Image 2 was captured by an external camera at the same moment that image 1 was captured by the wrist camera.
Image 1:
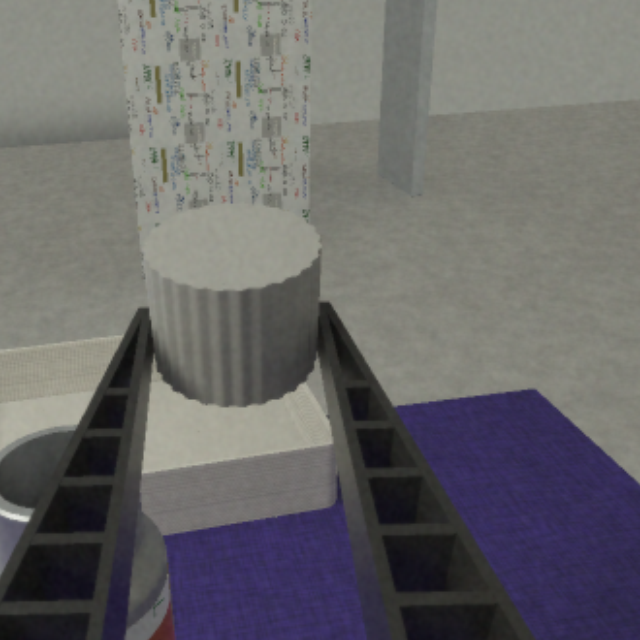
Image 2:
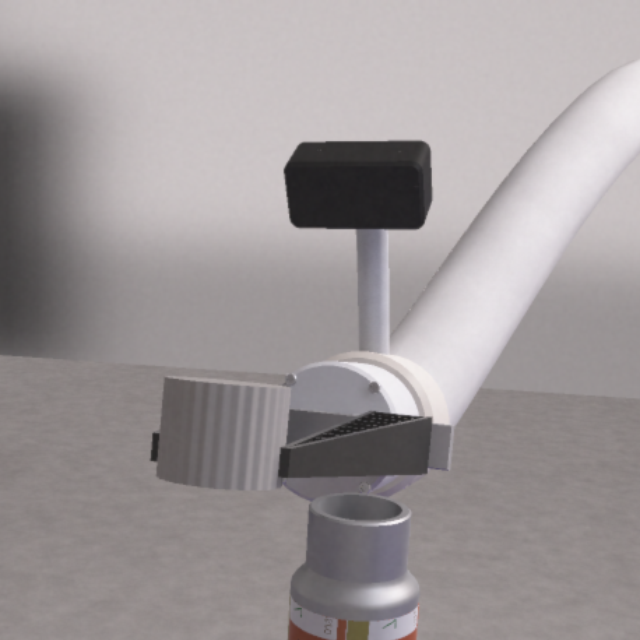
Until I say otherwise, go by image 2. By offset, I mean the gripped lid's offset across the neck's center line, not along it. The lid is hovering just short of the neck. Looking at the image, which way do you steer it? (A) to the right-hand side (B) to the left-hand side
A
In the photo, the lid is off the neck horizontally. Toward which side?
The left side
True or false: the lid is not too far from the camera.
True
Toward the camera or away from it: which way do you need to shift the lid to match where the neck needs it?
Away
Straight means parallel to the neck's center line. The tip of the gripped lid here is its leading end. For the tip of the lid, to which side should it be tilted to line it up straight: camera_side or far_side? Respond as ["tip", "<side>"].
["tip", "far_side"]
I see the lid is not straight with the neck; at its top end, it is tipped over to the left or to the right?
It is tipped to the right.
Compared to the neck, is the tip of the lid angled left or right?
Left.
